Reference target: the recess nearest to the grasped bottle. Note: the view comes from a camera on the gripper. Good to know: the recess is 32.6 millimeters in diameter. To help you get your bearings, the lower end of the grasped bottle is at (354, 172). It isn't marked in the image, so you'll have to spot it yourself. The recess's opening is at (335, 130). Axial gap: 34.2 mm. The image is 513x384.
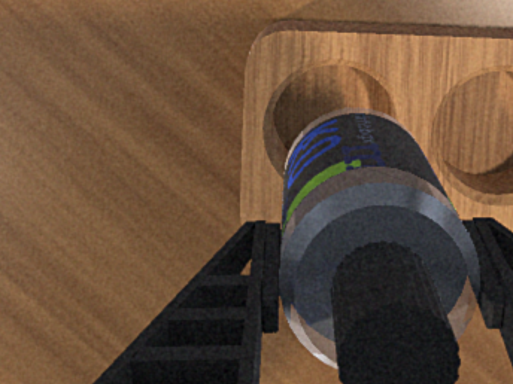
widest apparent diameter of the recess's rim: 129 px
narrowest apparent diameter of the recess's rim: 125 px
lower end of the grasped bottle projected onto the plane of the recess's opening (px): (340, 113)
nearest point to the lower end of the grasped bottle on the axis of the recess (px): (347, 194)

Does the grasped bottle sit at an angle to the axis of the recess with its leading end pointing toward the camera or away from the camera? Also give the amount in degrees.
0°

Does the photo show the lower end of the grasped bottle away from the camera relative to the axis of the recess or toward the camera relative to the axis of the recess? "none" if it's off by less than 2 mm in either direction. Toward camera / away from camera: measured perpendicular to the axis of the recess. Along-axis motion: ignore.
toward
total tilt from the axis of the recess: 0°
